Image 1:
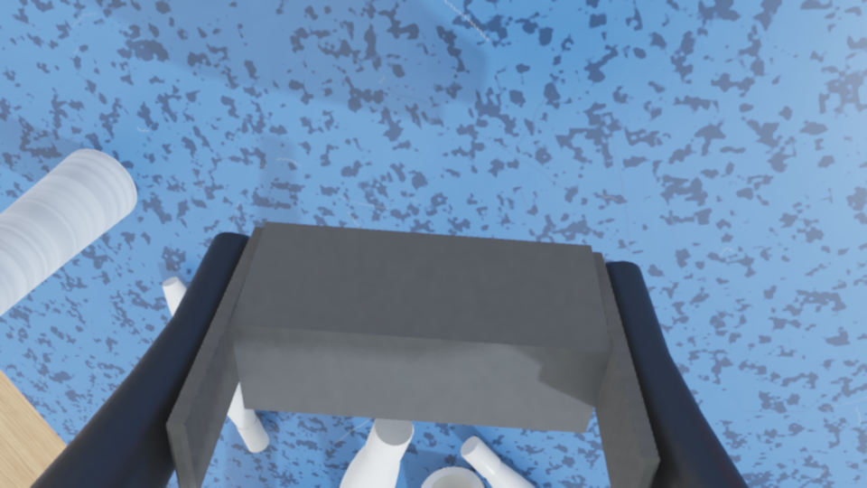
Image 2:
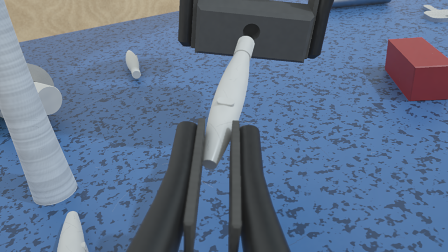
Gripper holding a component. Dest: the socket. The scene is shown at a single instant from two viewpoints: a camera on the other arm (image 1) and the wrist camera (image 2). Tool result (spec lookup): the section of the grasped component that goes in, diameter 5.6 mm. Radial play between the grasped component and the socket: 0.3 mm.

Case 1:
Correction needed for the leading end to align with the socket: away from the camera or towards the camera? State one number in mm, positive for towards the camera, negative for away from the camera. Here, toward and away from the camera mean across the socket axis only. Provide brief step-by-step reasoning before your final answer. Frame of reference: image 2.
Image 2: leading end at [246, 42], socket at [251, 32]
Image 1: leading end at [394, 427], socket at [412, 380]
Let g be the gap along the axis, d the offset away from image 2's camera, and s the offset to the right in image 2
s ≈ -2.1 mm
In image 2 it looks 3.2 mm out along the axis: 0.35 g + 0.94 d + 0.02 s = 3.2
In image 1 it looks 6.5 mm out along the axis: 0.64 g - 0.75 d + 0.17 s = 6.5
Solving: g = 10.3 mm, d = -0.4 mm
Answer: -0.4
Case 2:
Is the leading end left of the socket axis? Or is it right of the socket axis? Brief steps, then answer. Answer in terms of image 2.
Leading end at [246, 42], socket at [251, 32]
Gap along the axis ≈ 10.4 mm
Pushed straight in, it lands at [245, 31]
Its miss has a component of 5.9 px left
Scale that way ≈ 2.82 px/mm
Offset = 5.9 / 2.82 = 2.1 mm
Answer: left
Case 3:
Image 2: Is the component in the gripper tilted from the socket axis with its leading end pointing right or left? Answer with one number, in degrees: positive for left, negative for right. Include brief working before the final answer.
Leading end at [246, 42]
50 mm back along its center line: [211, 157]
If it were straight, that would be at [252, 127]
The difference has a component of 45.0 px left
At about 4.27 px/mm, that's 45.0 / 4.27 = 10.5 mm
Its rear end leans asin(10.5 / 50) = 12° that way, so its leading end points right
Answer: -12
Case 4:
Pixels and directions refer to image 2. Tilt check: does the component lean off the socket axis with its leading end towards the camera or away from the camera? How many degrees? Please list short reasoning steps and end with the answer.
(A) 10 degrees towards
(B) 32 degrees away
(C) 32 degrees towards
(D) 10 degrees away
Leading end at [246, 42]
50 mm back along its center line: [211, 157]
If it were straight, that would be at [252, 127]
The difference has a component of 31.1 px away from the camera
At about 3.44 px/mm, that's 31.1 / 3.44 = 9.0 mm
Its rear end leans asin(9.0 / 50) = 10° that way, so its leading end points towards the camera
Answer: A
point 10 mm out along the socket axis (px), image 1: [409, 427]
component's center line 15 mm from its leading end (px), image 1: [377, 464]
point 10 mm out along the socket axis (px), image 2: [252, 42]
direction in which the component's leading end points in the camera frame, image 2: [0.21, -0.71, 0.68]
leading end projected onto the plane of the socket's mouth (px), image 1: [396, 378]
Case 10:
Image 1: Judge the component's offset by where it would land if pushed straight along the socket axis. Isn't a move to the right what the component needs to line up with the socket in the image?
Yes
